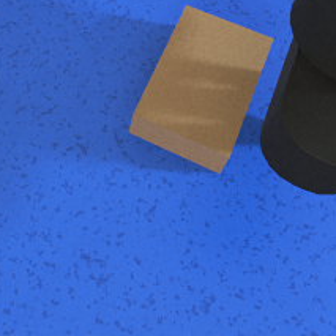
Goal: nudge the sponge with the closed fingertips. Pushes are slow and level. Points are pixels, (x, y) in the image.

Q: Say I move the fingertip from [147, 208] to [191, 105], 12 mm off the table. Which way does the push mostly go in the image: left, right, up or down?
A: up

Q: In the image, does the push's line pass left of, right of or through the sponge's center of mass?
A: Through it

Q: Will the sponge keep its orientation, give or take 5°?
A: Yes.
